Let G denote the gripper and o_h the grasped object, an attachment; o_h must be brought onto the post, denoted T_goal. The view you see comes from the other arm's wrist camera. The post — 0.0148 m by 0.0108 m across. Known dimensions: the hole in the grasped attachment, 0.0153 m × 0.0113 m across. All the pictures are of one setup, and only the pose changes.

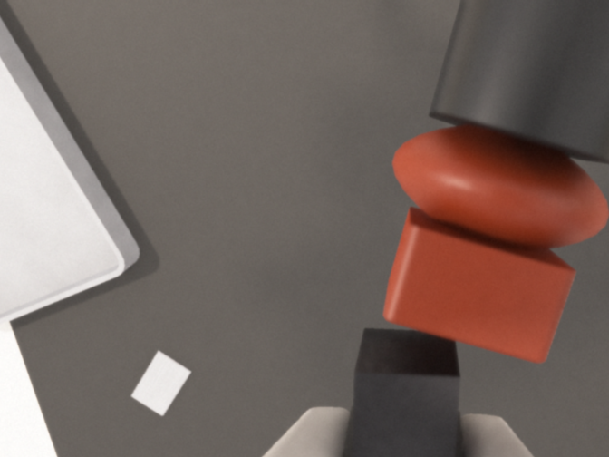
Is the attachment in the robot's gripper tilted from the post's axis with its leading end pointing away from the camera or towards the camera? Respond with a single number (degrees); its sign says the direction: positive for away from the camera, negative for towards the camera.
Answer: -4
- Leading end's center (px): [458, 319]
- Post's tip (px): [408, 350]
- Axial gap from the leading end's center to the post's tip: 4 mm

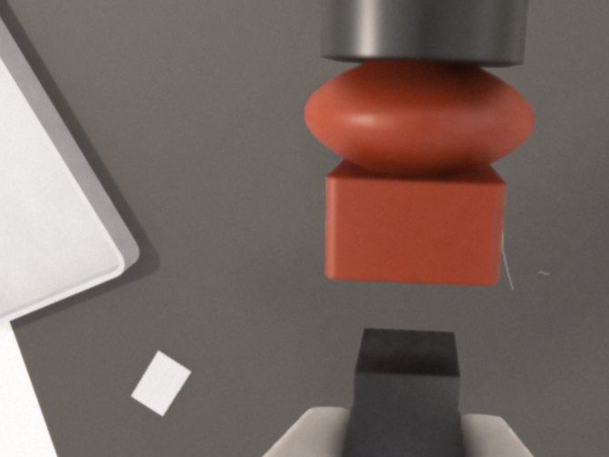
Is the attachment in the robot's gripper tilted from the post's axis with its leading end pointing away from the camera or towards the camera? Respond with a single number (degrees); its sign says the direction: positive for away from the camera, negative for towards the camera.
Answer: 0
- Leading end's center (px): [412, 260]
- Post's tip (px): [408, 350]
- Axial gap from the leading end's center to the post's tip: 10 mm

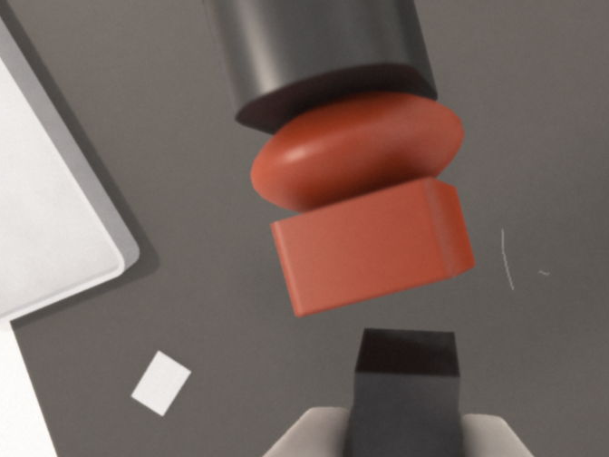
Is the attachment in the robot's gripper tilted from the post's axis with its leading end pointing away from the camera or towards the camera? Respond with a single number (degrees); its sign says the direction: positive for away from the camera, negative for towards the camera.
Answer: -13
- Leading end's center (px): [394, 290]
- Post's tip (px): [408, 350]
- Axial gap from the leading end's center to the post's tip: 7 mm

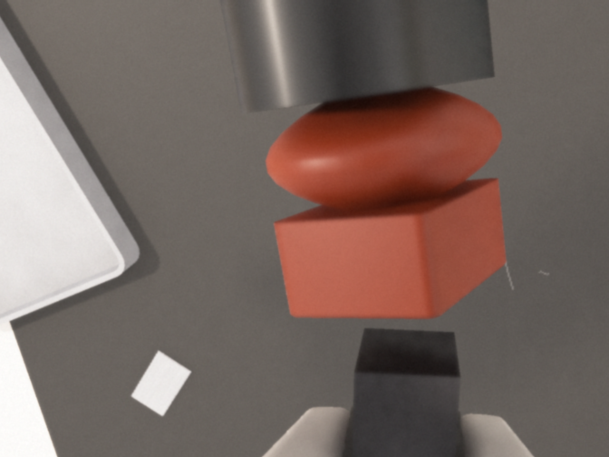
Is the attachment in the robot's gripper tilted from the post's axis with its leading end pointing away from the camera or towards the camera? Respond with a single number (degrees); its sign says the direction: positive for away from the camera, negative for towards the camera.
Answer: 0
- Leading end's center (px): [404, 288]
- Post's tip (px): [408, 350]
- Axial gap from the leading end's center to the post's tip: 7 mm

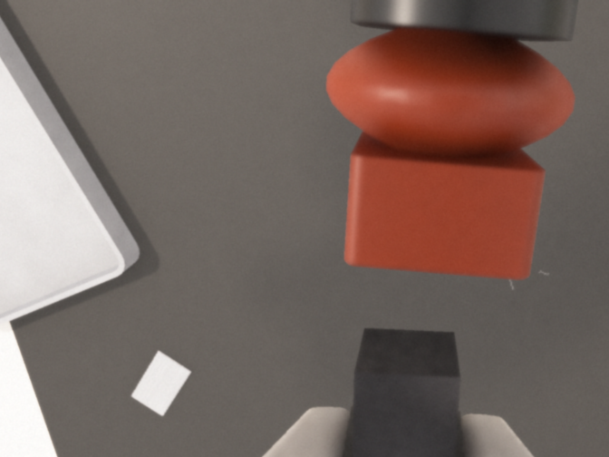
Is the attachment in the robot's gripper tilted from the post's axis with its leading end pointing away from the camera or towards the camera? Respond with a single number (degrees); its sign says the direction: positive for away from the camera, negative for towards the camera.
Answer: 2
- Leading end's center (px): [433, 245]
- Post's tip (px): [408, 350]
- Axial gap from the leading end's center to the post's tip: 13 mm

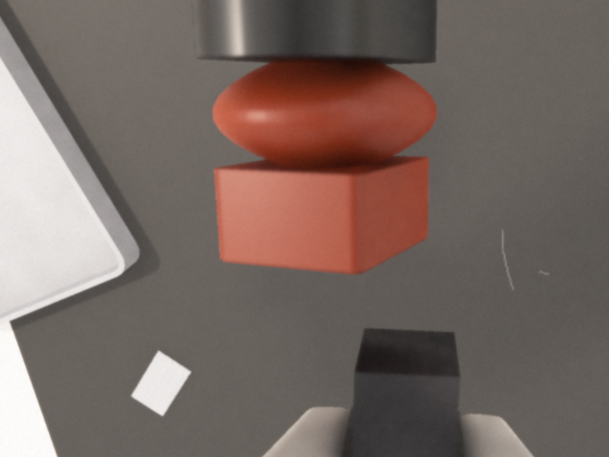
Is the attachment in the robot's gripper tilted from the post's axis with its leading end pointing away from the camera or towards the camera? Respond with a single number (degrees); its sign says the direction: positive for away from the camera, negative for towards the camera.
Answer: 0
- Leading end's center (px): [330, 249]
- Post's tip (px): [408, 350]
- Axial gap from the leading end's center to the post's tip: 10 mm

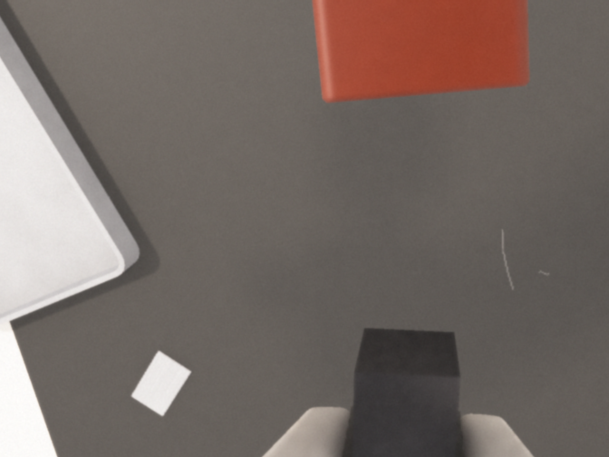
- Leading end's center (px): [425, 92]
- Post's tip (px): [408, 350]
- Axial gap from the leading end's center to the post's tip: 27 mm

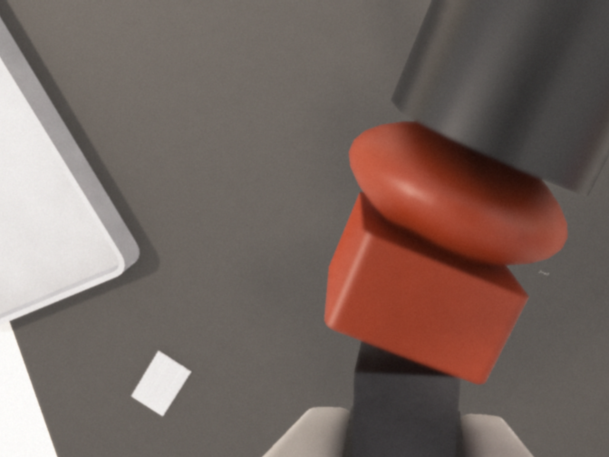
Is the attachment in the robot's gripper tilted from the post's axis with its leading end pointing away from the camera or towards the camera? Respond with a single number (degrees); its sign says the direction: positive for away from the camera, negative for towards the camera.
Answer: 0
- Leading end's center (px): [399, 321]
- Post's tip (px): [408, 350]
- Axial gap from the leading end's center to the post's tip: 4 mm
